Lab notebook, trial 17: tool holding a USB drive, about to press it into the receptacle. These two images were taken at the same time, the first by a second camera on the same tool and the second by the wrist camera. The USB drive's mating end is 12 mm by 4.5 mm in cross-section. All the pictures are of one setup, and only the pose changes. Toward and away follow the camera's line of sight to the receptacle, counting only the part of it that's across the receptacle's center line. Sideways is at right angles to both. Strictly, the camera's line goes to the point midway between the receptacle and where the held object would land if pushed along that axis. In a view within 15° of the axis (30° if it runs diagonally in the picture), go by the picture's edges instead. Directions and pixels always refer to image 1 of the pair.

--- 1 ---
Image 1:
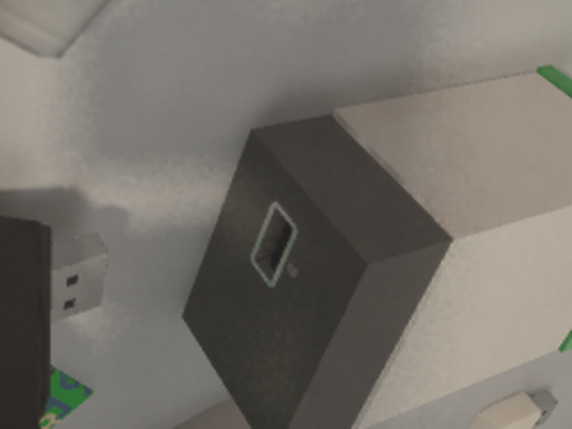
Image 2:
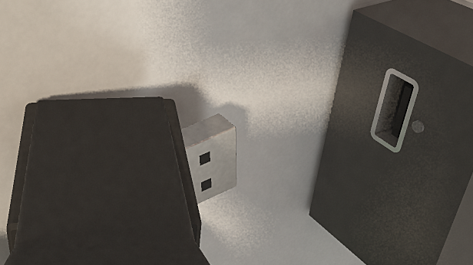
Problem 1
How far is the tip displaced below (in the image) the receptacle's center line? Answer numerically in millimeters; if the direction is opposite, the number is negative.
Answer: -3.0
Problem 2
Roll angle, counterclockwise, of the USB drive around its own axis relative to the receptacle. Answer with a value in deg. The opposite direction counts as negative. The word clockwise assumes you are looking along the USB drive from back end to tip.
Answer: 0
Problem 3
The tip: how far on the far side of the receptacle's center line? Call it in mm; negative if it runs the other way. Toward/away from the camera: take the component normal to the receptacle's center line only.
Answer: 2.3

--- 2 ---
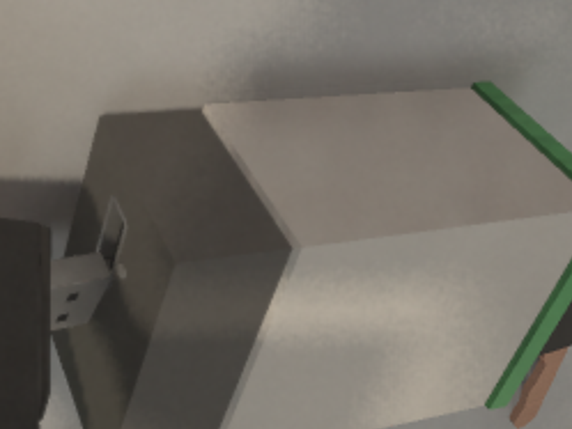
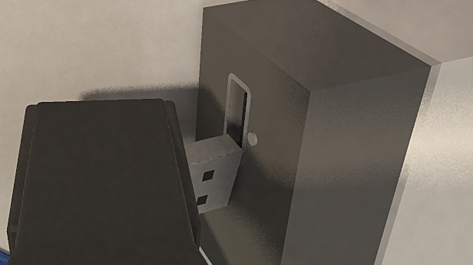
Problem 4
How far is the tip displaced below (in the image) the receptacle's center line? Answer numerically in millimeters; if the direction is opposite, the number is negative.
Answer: 5.9
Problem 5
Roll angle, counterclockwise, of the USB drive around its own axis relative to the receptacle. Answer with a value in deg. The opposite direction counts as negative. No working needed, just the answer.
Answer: -8
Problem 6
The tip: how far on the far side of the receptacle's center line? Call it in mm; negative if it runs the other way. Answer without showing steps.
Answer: 6.7
